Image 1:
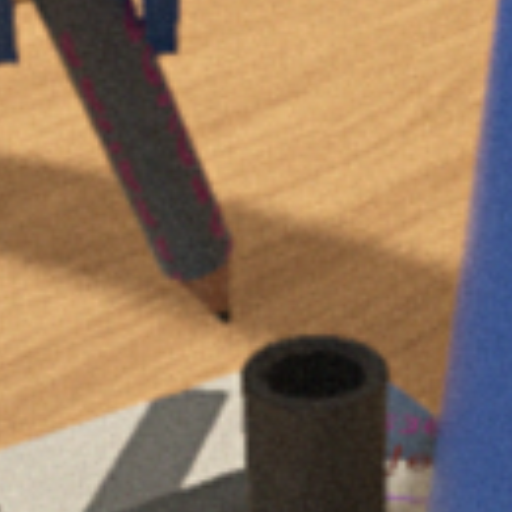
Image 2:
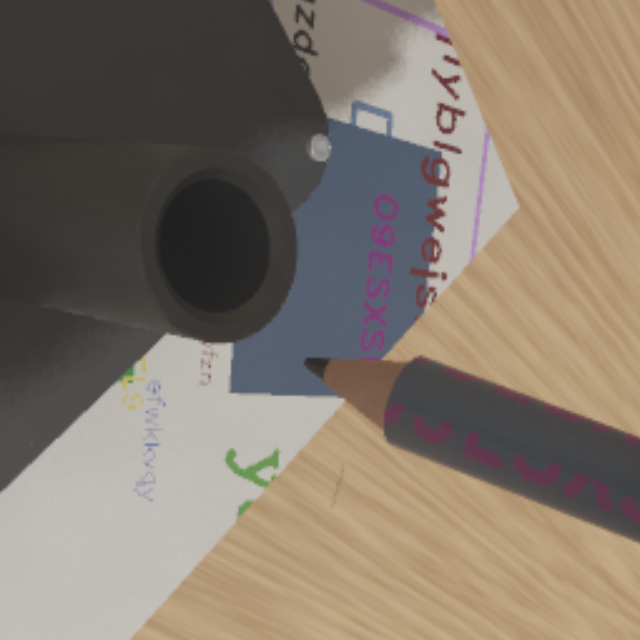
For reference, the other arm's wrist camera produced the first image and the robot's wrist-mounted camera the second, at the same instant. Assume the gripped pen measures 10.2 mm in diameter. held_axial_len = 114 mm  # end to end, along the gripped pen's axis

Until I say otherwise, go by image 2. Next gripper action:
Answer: Swing the gripped pen's rear end 9° up in the image and 19° closer to the camera, pivoting on its leading end. Move the gripped pen 10.5 mm up in the image and 5.5 mm closer to the camera. Then guide it straight in.
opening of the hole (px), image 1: (314, 368)
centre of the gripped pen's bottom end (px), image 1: (226, 321)
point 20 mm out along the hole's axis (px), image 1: (311, 238)
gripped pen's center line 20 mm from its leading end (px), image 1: (177, 211)
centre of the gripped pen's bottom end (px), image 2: (306, 362)
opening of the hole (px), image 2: (223, 248)
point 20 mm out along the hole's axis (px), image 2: (348, 266)
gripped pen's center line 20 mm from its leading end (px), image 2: (467, 423)
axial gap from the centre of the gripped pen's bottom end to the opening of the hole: 9.1 mm
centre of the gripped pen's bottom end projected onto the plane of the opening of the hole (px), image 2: (254, 350)
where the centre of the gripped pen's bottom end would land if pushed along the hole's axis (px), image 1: (230, 380)
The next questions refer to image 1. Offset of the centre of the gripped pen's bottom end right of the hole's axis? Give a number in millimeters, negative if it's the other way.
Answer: -11.7
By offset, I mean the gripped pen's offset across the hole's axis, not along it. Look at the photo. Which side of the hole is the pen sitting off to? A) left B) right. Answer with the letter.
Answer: A
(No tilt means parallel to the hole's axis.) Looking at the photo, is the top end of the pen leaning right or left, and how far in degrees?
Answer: Left, 15°
